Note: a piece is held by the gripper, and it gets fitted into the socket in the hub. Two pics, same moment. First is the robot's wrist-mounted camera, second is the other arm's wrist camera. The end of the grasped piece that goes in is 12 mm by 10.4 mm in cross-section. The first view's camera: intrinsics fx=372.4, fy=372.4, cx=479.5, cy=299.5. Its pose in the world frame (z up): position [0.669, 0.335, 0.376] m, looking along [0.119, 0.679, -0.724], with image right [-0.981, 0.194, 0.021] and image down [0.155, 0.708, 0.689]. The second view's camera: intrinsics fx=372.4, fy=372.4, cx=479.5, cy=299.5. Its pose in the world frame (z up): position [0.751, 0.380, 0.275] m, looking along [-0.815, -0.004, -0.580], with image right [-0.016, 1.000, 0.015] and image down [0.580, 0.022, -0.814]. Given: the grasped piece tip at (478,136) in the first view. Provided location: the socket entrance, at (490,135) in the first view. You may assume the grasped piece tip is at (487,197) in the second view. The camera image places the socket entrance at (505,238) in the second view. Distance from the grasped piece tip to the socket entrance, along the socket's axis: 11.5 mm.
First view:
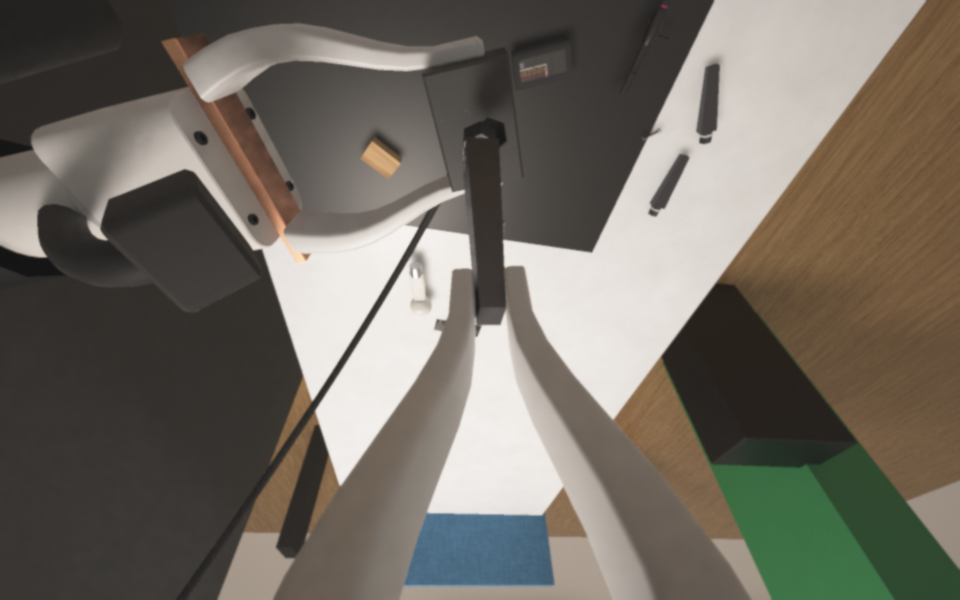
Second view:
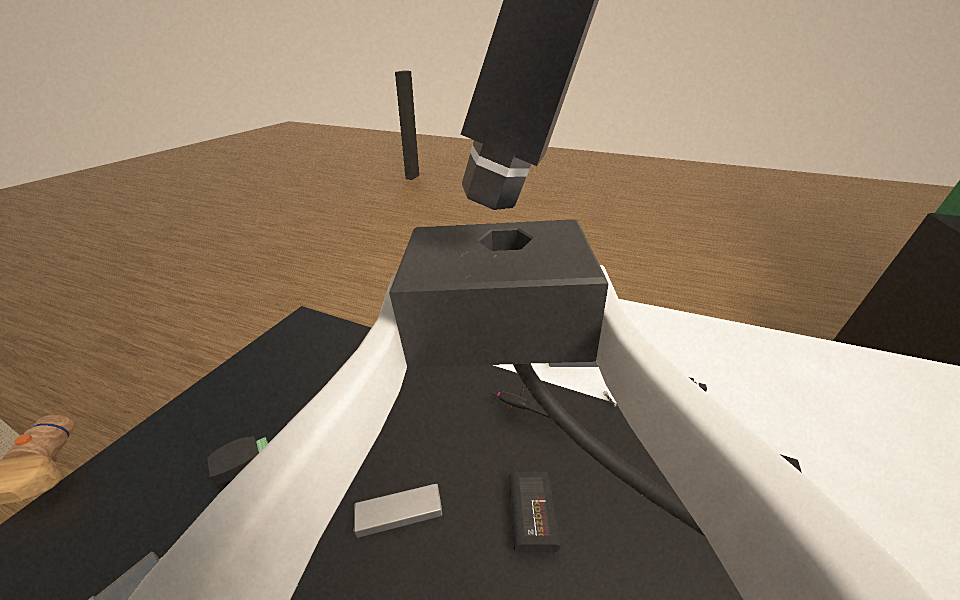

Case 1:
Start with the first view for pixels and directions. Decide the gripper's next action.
Tilt the piece's back end 2° to the left and 21° toward the top of the picture, pivoting on its tip. Twist it 16° anticlockwise, as seen from its back end. Move the piece 4.5 mm to the right and 2.8 mm toward the bottom of the picture. Then guide it straight in.
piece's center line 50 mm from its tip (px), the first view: (486,256)
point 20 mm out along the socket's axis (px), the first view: (492,153)
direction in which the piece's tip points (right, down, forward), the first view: [-0.05, -0.87, 0.50]
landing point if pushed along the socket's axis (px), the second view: (489,247)
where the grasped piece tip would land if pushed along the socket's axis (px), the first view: (478,127)
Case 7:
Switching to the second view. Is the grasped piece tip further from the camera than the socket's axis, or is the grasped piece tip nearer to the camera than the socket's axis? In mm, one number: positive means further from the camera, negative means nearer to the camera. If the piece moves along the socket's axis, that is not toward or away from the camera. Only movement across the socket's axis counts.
-3.9
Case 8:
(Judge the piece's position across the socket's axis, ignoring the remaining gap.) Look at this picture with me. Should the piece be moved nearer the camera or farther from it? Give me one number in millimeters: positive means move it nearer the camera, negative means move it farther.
-3.9 mm
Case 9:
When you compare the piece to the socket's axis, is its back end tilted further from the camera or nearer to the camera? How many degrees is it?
nearer, 2°
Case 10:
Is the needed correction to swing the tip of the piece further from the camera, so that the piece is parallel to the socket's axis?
no
